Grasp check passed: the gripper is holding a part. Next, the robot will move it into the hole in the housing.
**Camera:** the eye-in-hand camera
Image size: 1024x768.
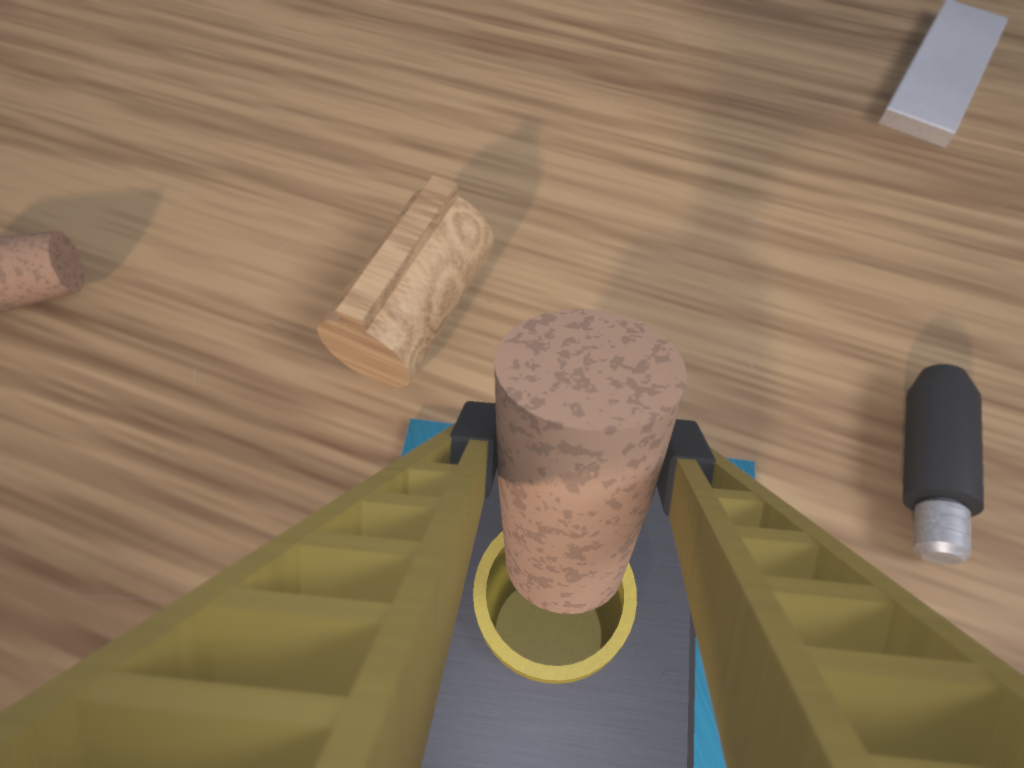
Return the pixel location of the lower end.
(564, 560)
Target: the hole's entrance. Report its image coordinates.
(554, 591)
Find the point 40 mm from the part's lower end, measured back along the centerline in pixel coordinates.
(590, 364)
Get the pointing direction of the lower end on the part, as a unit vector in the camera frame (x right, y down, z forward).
[-0.04, 0.77, 0.64]
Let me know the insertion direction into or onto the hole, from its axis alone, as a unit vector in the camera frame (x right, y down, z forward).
[0.01, 0.49, 0.87]
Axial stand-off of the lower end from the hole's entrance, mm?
Unclear when looking along the axis: probably 2 to 16 mm. A look from the side would settle it.
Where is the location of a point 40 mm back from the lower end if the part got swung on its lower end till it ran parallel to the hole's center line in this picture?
(582, 463)
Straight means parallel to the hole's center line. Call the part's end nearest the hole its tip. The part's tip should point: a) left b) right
b
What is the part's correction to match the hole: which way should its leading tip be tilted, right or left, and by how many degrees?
Right, 2 degrees
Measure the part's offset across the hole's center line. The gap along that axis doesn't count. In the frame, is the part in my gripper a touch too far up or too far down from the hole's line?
up
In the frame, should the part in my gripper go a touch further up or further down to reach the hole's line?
down
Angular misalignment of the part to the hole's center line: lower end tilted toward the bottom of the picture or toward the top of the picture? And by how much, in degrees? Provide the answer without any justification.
Down, 21°
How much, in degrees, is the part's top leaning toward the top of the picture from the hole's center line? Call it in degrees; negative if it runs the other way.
21
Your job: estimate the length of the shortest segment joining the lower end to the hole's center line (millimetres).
3.4 mm
